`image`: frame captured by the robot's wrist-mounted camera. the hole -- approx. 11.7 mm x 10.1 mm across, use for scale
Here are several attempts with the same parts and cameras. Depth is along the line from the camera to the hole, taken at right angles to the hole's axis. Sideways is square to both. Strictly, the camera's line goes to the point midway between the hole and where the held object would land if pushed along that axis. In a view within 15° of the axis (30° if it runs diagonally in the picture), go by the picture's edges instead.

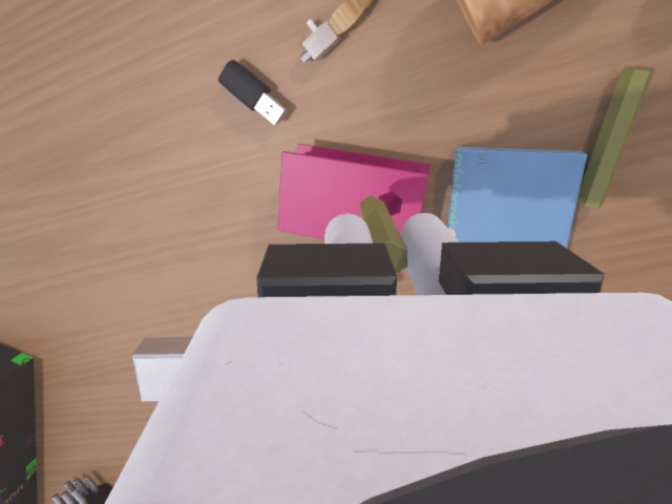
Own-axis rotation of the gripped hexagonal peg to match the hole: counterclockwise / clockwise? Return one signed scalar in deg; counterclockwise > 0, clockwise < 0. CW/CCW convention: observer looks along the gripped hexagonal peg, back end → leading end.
-10.1
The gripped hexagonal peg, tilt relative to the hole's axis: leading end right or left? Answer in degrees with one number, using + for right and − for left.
-12.7
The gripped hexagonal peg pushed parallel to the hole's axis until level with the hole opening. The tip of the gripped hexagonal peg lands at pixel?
x=378, y=195
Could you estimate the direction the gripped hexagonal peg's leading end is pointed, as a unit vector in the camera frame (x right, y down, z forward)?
[-0.02, -0.35, 0.93]
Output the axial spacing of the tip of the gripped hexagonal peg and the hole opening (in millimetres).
19.7 mm

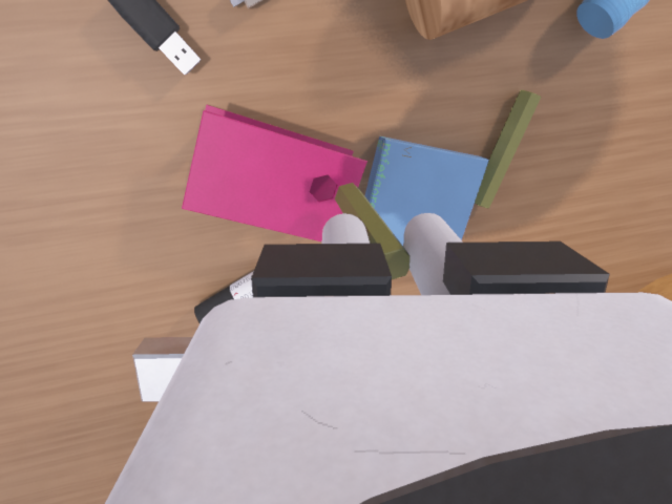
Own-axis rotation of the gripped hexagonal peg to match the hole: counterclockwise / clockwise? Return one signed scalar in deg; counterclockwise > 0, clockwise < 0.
-1.1
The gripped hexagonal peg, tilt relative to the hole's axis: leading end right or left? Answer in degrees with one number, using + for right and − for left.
-0.6
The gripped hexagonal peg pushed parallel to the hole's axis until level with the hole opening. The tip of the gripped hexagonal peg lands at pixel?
x=342, y=188
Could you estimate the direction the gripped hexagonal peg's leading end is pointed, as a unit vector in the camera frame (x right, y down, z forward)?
[-0.22, -0.47, 0.85]
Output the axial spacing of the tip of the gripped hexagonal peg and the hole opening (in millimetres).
9.4 mm

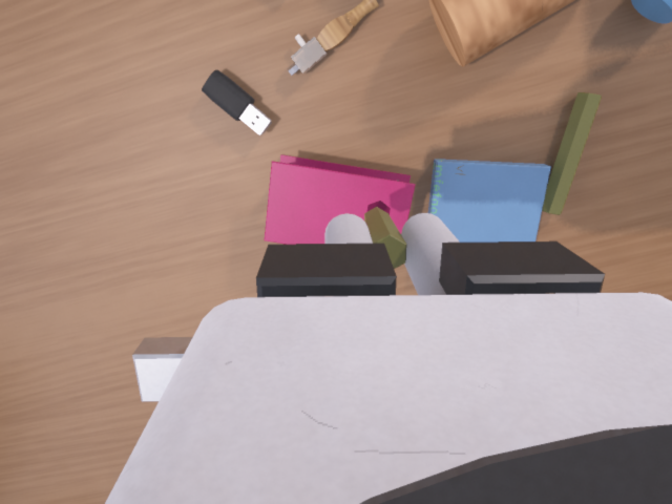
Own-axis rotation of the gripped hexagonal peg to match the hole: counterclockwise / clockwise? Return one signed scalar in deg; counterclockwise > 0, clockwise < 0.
-8.6
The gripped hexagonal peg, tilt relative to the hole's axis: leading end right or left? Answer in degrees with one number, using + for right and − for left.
-2.5
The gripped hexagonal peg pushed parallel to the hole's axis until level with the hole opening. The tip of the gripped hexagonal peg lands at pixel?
x=375, y=204
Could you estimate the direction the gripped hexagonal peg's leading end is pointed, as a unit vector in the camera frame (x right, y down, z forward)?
[0.02, -0.24, 0.97]
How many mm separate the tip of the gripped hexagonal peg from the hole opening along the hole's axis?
Unclear when looking along the axis: about 21 to 42 mm. A look from the side would settle it.

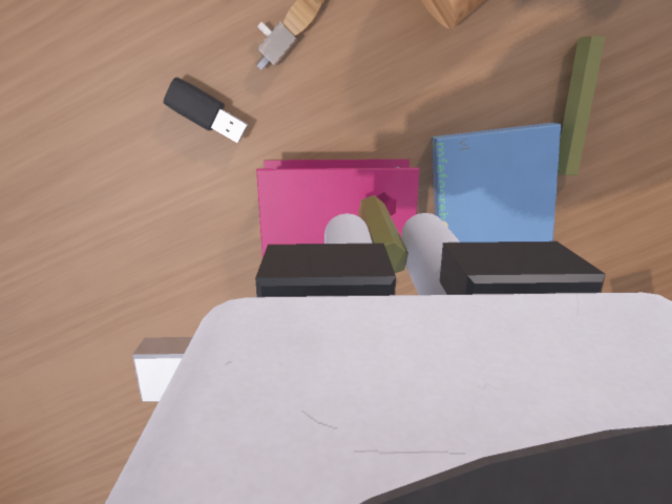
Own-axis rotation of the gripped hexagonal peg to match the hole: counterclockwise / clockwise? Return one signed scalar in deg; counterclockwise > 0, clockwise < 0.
10.0
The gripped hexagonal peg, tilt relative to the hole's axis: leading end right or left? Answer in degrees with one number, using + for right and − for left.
0.0
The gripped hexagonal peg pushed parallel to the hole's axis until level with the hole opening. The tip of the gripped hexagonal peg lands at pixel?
x=369, y=204
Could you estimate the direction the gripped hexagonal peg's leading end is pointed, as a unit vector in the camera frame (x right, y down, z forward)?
[-0.02, -0.35, 0.93]
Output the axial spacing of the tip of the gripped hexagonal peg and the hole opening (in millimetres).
6.2 mm

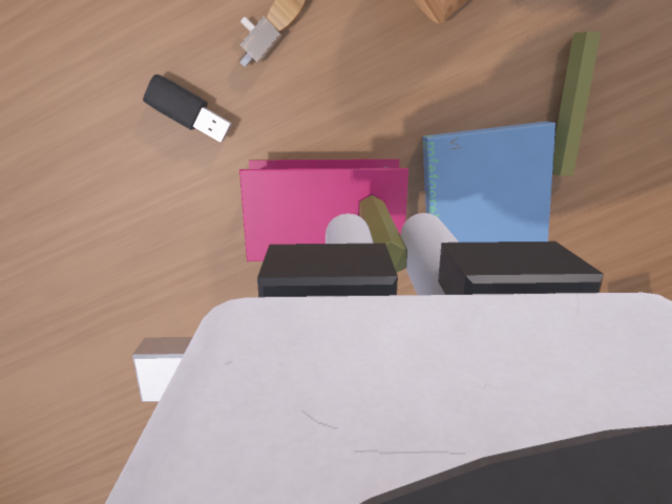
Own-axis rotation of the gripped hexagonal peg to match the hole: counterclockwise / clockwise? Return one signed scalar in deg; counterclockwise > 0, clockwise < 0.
0.0
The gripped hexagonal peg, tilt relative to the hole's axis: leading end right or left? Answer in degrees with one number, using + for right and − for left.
0.0
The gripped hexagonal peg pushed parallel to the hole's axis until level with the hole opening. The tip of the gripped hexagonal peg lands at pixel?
x=371, y=208
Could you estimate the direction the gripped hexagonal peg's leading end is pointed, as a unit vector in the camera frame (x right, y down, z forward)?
[-0.02, -0.35, 0.93]
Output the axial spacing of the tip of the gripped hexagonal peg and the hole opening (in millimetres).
0.1 mm

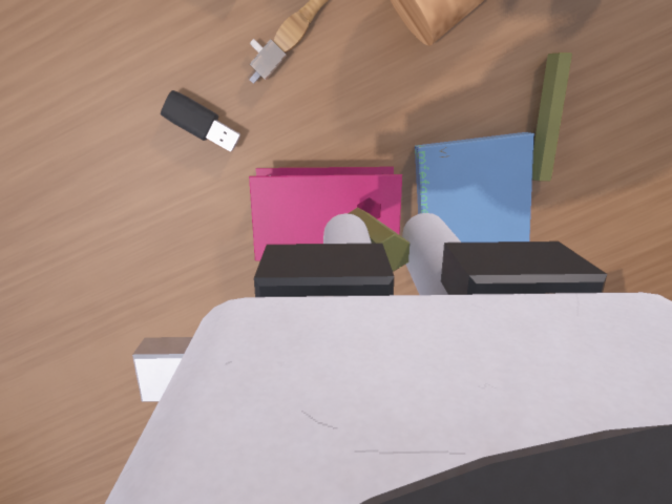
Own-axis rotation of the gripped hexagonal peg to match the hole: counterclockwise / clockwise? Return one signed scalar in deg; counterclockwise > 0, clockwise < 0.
0.0
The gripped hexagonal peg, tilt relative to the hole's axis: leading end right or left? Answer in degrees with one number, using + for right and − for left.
-7.5
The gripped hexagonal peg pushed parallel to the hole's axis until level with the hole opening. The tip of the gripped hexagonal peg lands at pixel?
x=353, y=210
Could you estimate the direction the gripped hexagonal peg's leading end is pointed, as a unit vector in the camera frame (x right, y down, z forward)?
[-0.14, -0.23, 0.96]
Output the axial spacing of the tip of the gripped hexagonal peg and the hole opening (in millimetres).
16.8 mm

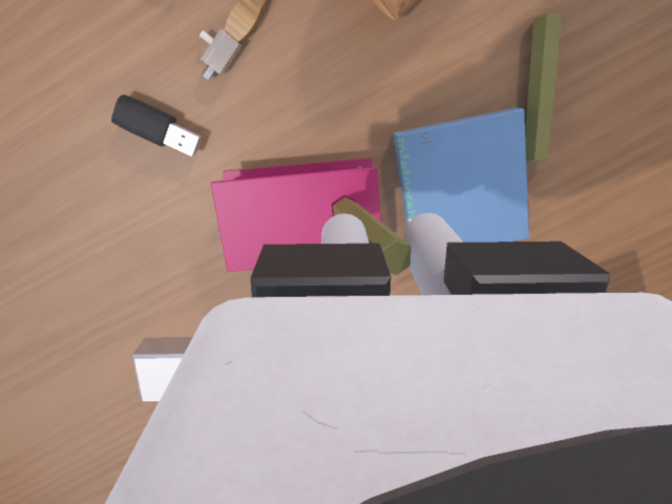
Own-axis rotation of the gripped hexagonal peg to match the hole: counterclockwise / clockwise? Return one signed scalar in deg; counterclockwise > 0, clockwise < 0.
3.2
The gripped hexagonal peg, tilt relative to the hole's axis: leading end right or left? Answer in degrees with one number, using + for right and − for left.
-12.6
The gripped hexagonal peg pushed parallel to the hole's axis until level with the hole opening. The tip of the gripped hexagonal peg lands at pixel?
x=344, y=209
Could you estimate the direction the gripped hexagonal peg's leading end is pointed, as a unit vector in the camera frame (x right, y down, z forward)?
[-0.24, -0.33, 0.91]
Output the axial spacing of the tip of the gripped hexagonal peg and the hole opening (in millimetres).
1.7 mm
